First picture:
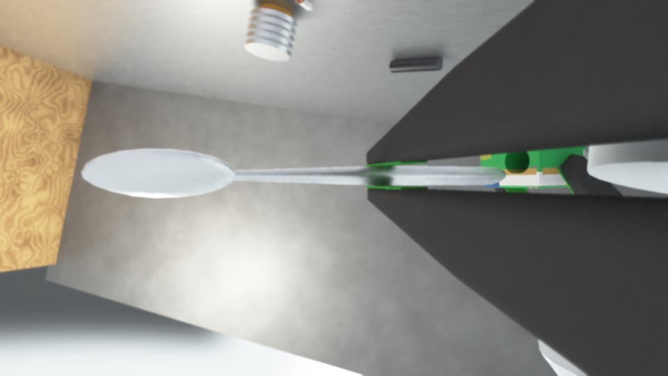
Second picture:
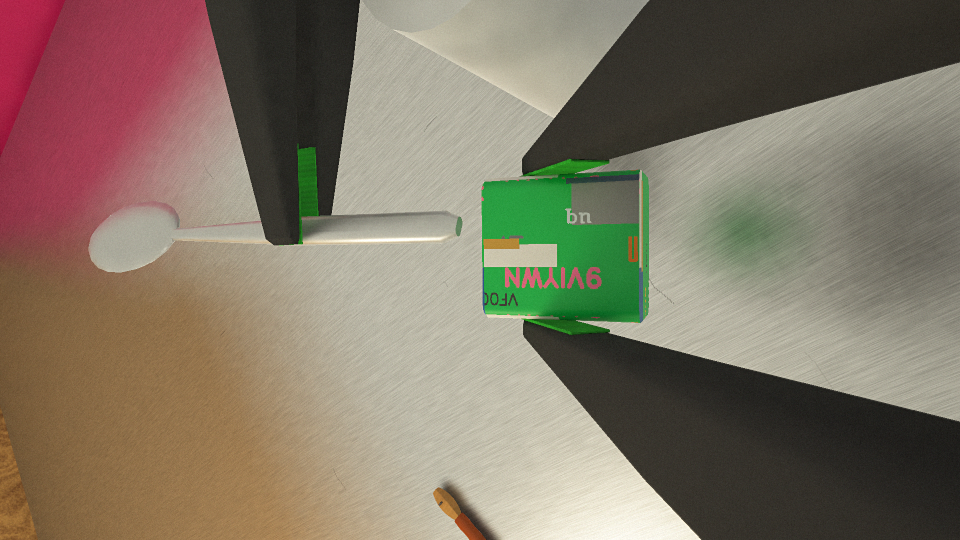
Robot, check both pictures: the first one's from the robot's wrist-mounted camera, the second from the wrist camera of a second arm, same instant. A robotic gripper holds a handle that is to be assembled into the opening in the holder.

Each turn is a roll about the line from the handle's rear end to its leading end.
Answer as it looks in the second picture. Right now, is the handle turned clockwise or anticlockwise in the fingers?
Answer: Clockwise

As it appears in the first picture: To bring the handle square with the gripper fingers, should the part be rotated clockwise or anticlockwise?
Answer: Clockwise

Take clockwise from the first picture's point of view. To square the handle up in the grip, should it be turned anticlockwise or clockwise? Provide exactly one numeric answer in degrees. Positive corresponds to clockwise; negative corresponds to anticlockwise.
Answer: 28

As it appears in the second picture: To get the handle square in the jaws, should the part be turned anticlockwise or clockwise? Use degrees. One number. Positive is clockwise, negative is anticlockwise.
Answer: -28

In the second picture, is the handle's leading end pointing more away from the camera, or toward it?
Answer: Toward
